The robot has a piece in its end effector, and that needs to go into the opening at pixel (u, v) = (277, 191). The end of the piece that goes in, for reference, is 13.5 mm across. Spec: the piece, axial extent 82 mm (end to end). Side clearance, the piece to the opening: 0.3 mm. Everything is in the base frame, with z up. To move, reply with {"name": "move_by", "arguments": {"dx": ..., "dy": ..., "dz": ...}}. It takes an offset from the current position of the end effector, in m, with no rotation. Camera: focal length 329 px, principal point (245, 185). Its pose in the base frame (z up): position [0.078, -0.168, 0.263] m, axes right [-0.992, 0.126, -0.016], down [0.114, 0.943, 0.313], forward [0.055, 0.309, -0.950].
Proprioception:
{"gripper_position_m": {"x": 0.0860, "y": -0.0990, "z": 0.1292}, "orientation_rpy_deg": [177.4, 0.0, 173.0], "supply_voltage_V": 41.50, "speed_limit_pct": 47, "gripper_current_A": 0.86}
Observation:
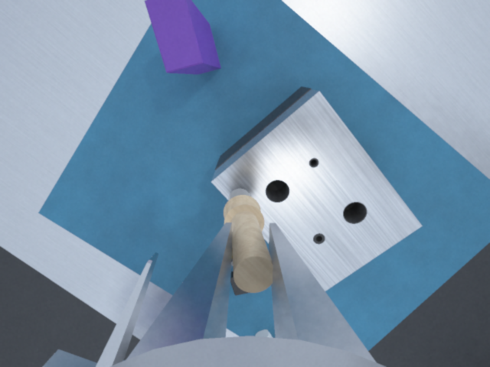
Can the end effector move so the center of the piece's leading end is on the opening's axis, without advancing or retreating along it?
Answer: {"name": "move_by", "arguments": {"dx": -0.0236, "dy": -0.0008, "dz": 0.0000}}
